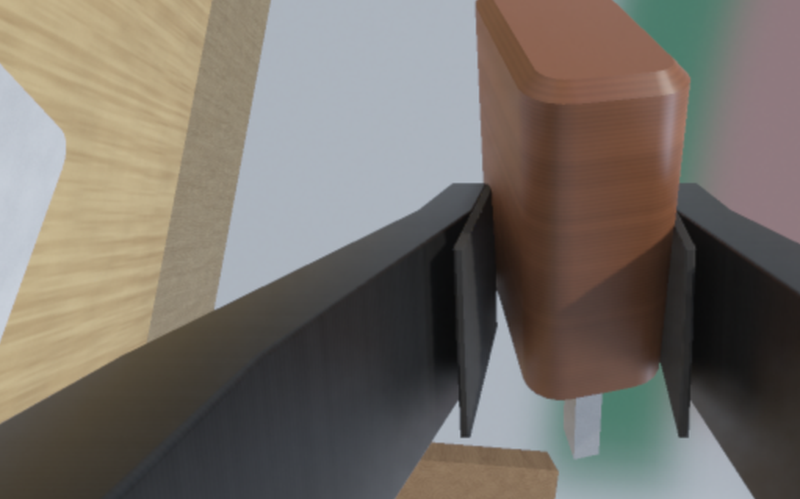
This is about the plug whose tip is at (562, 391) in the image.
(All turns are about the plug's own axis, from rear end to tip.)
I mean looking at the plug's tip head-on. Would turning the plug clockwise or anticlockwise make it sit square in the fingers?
Anticlockwise
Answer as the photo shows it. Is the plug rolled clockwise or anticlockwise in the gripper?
Anticlockwise
